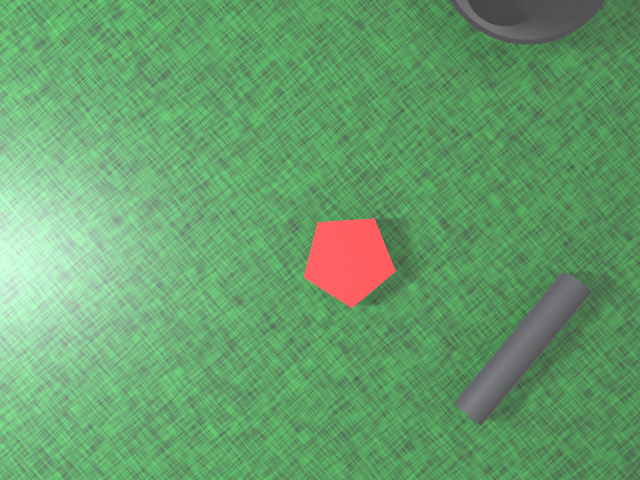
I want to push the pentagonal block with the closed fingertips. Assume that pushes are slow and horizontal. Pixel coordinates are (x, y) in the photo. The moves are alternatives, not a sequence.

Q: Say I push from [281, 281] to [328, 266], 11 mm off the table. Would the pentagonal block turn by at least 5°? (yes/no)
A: no

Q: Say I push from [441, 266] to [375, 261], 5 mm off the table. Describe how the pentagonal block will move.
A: It slides along with almost no turn.

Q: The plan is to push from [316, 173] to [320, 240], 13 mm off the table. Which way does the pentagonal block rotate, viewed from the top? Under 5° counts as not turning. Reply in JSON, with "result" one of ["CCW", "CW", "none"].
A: {"result": "CCW"}

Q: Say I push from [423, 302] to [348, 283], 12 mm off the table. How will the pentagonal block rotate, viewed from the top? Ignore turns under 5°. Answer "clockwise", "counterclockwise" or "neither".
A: clockwise

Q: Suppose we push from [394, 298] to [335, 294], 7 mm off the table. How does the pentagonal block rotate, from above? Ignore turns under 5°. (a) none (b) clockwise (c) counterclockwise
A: b

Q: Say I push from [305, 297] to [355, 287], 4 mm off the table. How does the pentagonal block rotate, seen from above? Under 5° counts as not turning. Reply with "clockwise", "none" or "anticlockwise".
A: anticlockwise

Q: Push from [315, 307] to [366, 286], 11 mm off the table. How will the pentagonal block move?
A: It slides, and turns counterclockwise by about 35° (seen from above).

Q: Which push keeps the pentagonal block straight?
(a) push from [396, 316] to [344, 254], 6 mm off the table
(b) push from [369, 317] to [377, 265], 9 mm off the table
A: (a)

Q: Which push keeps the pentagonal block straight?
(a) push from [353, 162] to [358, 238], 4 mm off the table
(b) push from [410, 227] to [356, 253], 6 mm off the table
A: (b)
